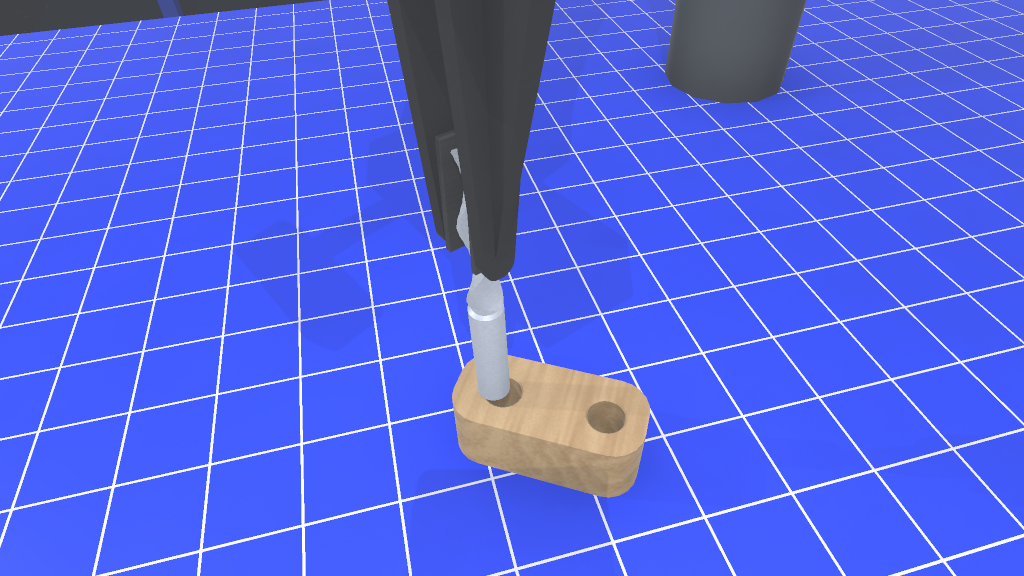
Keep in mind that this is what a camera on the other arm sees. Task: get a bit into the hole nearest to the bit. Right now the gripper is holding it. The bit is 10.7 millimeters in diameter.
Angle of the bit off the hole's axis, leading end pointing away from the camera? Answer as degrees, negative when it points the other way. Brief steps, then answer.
If it were straight, the bit would be seen about 37° from end-on
It's seen about 36° from end-on
Its back end leans 37 - 36 = 1° closer to the camera, so its leading end points farther from the camera
=> +1
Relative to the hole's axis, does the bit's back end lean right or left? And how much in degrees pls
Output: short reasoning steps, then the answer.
Leading end at [494, 389]
50 mm back along its center line: [483, 282]
If it were straight, that would be at [487, 279]
The difference has a component of 3.9 px left
At about 3.59 px/mm, that's 3.9 / 3.59 = 1.1 mm
Its back end leans asin(1.1 / 50) = 1° that way, so its leading end points right
=> 1 degree left
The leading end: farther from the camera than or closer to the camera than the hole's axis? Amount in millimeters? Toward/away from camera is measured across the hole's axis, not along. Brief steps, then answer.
Leading end at [494, 389], hole at [503, 390]
Gap along the axis ≈ 2.0 mm
Pushed straight in, it lands at [494, 392]
Its miss has a component of 1.2 px closer to the camera
Scale that way ≈ 2.4 px/mm
Offset = 1.2 / 2.4 = 0.5 mm
=> 0.5 mm closer
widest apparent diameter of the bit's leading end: 25 px
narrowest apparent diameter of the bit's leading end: 21 px
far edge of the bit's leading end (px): [493, 378]
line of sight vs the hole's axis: 37 degrees
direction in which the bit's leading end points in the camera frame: [0.04, 0.71, 0.71]
